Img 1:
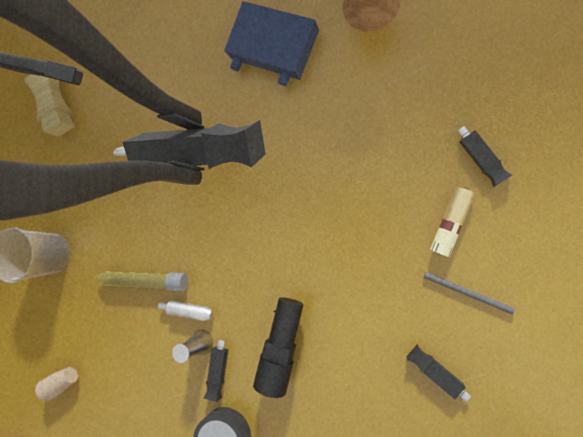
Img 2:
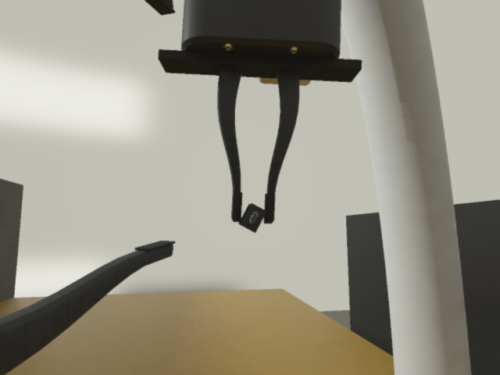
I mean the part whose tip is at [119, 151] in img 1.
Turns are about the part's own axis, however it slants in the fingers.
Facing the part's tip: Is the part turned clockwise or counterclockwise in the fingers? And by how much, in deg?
25 deg clockwise

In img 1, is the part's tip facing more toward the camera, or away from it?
Away
